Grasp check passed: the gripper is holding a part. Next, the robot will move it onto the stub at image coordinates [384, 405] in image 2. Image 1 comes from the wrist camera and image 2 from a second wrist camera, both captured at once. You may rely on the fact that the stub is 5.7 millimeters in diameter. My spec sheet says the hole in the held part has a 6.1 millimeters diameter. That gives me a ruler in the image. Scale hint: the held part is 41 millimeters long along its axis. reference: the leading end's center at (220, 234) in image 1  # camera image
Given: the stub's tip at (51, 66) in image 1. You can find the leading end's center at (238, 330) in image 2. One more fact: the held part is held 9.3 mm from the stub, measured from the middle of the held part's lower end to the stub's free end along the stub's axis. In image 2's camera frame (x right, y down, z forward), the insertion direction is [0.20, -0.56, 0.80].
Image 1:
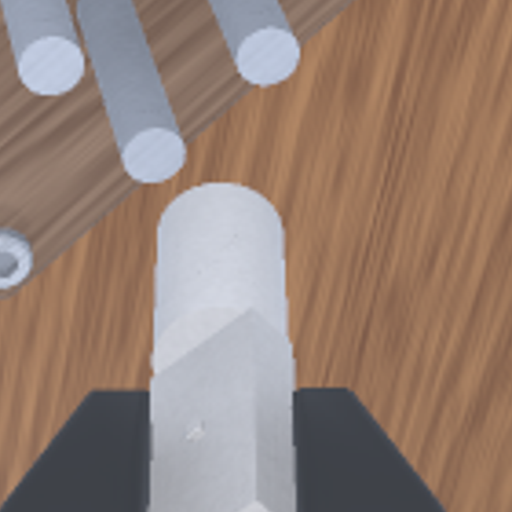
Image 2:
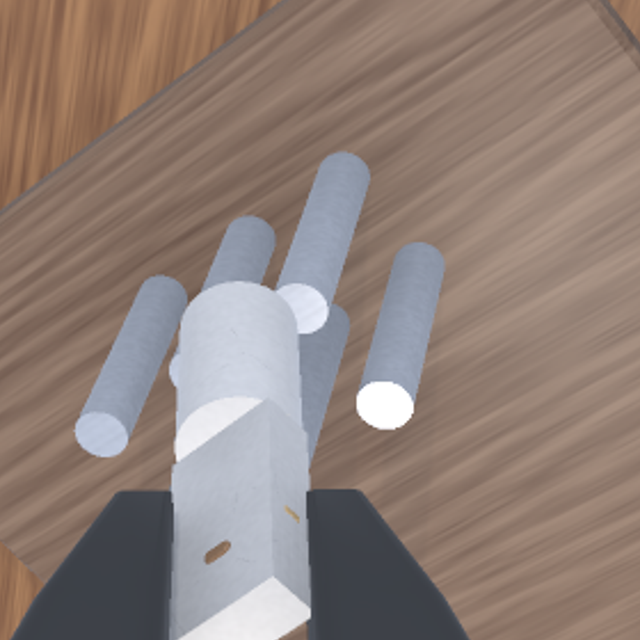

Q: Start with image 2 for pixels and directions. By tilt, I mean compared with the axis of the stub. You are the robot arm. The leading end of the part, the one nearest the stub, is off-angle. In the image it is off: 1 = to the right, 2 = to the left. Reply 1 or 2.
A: 2
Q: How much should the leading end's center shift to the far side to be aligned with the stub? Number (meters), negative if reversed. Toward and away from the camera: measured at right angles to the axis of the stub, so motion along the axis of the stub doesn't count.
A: 0.010
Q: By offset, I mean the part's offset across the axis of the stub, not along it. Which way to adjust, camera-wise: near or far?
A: Far.
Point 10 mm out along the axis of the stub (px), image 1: (68, 126)
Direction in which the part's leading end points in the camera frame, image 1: [0.00, -0.59, 0.81]
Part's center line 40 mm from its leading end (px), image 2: (239, 619)
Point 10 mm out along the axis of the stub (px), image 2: (369, 463)
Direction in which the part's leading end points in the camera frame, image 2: [0.00, -0.59, 0.81]
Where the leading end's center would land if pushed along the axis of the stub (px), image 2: (257, 279)
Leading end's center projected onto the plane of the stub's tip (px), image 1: (199, 177)
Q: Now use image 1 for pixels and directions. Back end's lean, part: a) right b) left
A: b
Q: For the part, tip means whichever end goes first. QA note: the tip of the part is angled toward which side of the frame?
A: Right
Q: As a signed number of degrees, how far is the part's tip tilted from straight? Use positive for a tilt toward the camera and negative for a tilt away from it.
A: -4°
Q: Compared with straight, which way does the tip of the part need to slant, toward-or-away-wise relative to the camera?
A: Toward the camera
